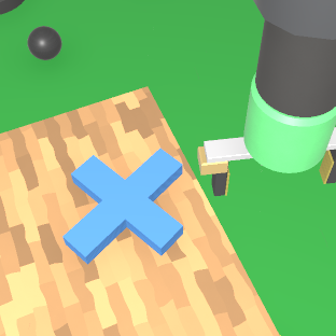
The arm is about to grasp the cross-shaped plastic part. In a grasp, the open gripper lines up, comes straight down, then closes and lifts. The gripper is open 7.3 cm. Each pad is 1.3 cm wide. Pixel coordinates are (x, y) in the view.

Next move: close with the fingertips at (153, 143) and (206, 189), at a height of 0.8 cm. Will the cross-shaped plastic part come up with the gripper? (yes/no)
yes
